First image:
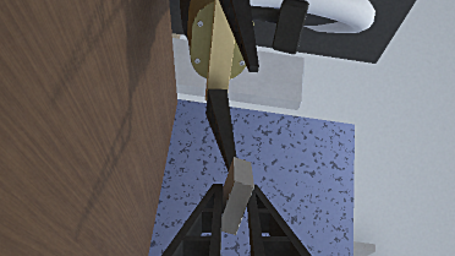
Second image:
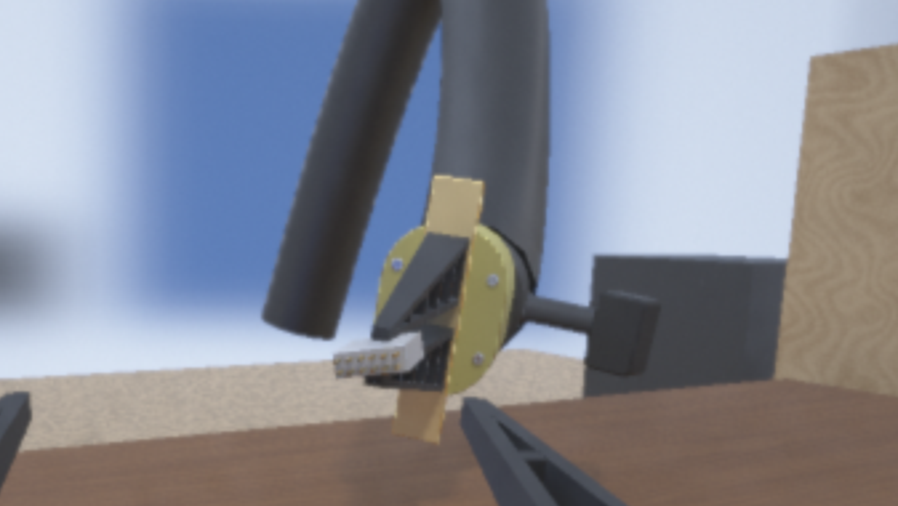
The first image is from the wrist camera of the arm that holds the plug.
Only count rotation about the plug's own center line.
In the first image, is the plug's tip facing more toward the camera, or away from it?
Away

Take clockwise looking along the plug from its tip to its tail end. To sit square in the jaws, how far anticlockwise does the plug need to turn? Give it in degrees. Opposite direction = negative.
-17

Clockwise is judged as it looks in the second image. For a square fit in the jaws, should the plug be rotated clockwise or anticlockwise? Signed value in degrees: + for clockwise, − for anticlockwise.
17

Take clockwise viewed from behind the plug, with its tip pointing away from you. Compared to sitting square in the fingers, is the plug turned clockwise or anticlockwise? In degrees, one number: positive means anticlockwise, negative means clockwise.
-17
